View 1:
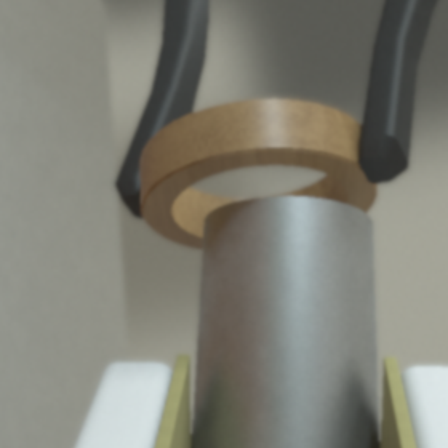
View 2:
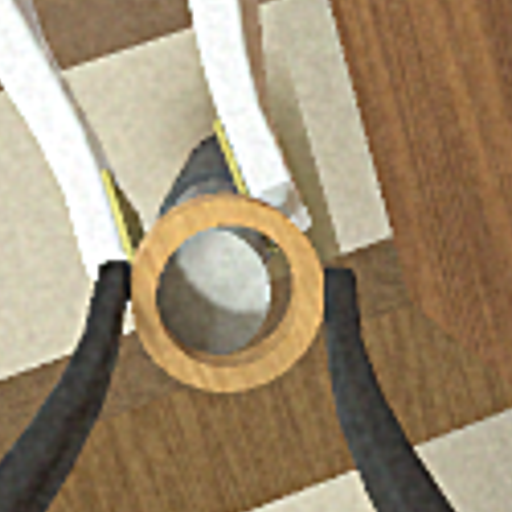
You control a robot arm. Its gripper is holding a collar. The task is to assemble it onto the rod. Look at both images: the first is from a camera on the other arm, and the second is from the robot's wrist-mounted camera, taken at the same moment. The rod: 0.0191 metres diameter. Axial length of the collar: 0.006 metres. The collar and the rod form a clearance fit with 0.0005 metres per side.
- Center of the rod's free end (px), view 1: (288, 225)
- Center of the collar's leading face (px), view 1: (260, 207)
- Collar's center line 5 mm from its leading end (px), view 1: (257, 168)
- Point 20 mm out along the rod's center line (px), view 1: (290, 68)
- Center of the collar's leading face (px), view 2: (223, 286)
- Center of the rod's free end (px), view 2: (203, 292)
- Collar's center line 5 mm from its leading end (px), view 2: (227, 294)
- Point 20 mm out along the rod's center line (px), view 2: (197, 323)
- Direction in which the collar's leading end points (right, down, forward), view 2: [-0.09, -0.14, 0.99]
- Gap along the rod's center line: 2.1 mm
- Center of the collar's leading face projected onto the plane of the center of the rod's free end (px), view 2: (223, 283)
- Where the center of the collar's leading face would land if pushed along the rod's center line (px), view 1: (260, 224)
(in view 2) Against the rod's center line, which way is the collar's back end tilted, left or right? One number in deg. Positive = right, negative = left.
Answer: 8
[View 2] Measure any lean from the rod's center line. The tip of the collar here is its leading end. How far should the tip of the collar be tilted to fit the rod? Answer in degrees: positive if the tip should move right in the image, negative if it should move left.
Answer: +8°
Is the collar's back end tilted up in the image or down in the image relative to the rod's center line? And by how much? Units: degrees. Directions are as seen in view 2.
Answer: Down, 3°
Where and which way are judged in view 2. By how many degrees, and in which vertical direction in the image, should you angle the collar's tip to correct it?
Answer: 3° down
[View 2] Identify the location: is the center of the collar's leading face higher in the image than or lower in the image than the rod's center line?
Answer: Higher
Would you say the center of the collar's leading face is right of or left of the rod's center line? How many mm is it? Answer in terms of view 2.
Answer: Right, 2.9 mm
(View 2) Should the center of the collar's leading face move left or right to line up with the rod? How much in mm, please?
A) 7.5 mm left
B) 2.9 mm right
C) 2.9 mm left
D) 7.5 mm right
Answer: C
